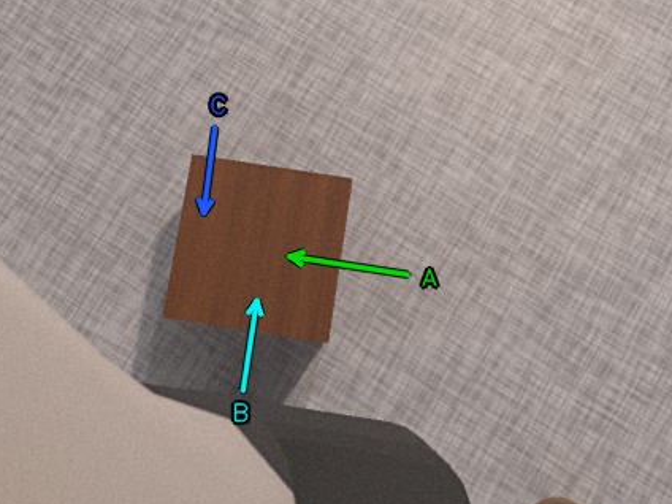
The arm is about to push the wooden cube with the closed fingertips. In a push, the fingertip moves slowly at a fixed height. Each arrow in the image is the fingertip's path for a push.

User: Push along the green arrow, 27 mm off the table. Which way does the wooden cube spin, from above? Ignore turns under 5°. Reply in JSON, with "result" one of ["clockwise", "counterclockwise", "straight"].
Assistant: {"result": "straight"}
